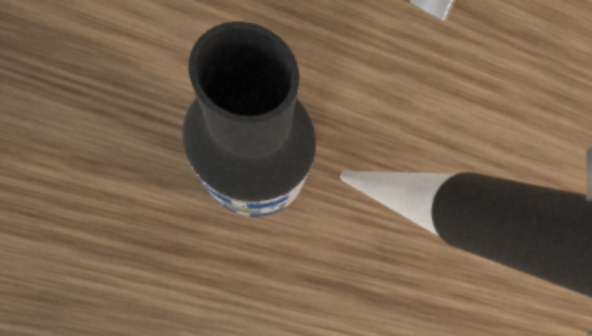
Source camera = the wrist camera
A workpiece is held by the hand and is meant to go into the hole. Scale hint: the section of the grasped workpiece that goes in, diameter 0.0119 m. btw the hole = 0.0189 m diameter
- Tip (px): [345, 176]
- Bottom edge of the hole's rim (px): [245, 116]
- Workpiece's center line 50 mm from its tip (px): [450, 206]
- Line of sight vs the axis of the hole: 13.9 degrees
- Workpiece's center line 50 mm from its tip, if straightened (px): [377, 140]
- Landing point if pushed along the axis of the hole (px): [345, 176]
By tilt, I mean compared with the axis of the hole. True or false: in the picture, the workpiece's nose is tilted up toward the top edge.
True
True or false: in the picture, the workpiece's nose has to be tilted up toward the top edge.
False
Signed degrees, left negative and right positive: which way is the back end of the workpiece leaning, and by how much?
+14.6°
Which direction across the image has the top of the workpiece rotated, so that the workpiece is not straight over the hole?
Right
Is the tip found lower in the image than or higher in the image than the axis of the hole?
Lower
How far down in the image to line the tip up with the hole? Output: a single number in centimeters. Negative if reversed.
-2.1
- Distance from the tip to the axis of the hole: 3.0 cm
